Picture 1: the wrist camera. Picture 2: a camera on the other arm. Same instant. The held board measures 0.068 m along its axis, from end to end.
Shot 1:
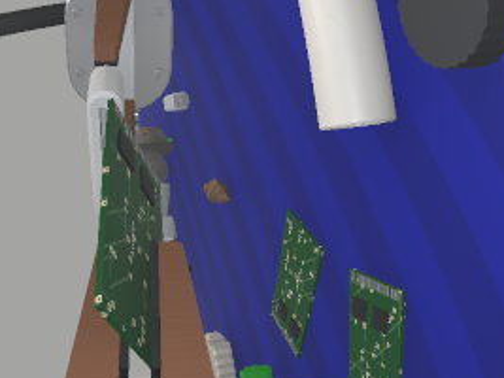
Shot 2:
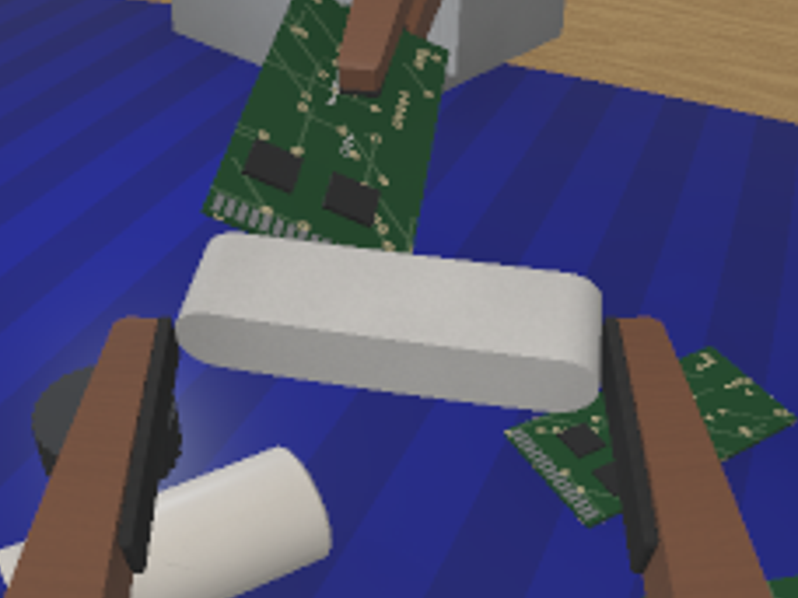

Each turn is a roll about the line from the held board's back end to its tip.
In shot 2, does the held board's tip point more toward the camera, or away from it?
toward

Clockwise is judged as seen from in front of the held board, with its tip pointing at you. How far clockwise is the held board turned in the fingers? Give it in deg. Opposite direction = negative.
24
